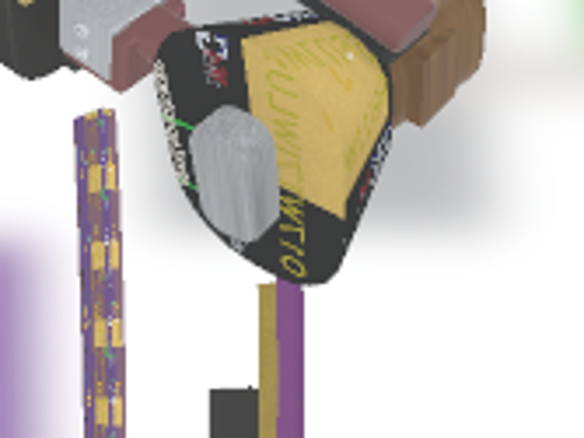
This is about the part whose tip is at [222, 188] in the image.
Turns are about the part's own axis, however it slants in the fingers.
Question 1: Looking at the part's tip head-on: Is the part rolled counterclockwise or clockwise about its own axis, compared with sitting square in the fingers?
counterclockwise

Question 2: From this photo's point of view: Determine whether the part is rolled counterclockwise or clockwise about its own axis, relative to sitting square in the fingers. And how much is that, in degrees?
counterclockwise, 19°
